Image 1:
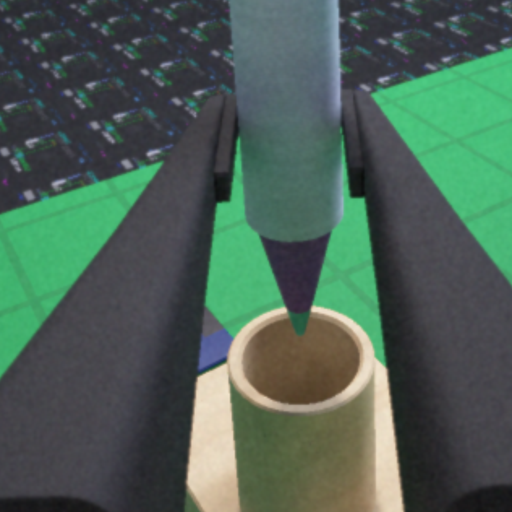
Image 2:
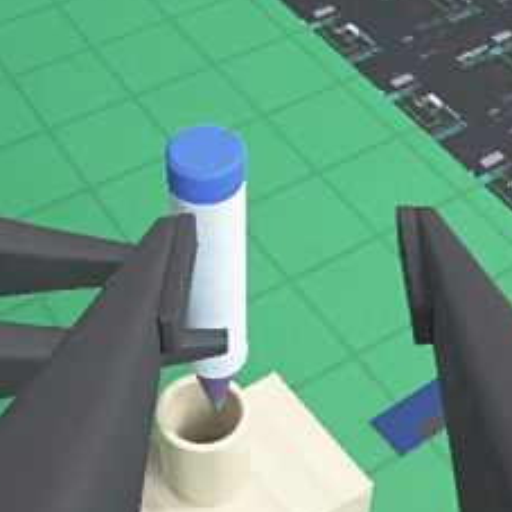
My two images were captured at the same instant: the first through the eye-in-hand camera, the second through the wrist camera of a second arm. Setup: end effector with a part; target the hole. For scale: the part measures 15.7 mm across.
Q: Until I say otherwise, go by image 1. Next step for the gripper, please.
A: Move the part 3.6 mm to the near side. Then slide it straight in.
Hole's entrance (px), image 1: [300, 354]
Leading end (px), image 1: [300, 332]
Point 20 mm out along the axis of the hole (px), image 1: [295, 253]
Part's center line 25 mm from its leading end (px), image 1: [293, 205]
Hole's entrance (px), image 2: [202, 410]
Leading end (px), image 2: [216, 407]
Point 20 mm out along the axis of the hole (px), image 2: [199, 364]
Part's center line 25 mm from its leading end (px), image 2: [213, 349]
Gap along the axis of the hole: 1.3 mm
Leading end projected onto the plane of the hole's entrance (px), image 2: [216, 410]
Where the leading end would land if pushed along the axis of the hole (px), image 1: [300, 338]
